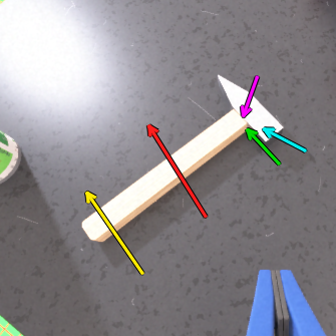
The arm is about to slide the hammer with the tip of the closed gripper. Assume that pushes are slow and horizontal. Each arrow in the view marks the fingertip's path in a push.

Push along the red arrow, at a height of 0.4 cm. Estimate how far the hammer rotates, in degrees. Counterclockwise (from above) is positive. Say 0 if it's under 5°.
-41
